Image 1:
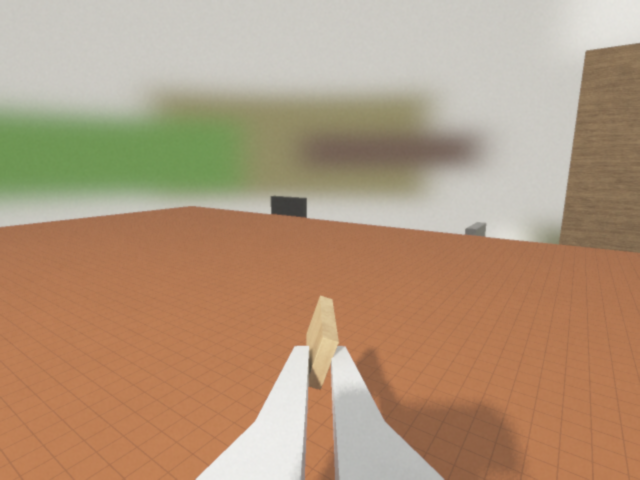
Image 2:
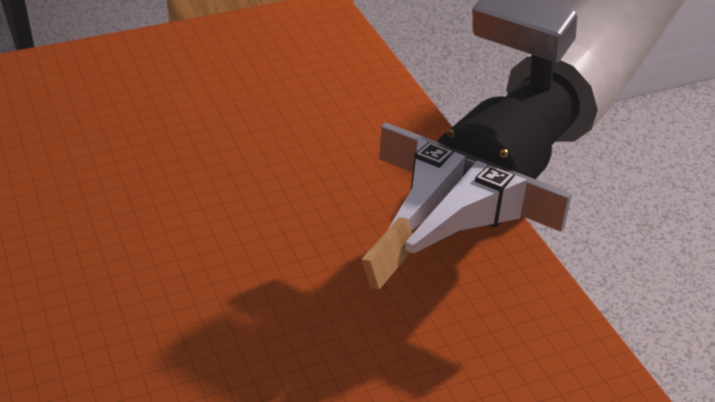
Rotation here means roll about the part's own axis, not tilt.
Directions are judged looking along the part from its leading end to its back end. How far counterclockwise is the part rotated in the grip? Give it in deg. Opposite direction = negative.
19

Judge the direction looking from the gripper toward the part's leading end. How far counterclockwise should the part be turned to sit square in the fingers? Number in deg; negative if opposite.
19
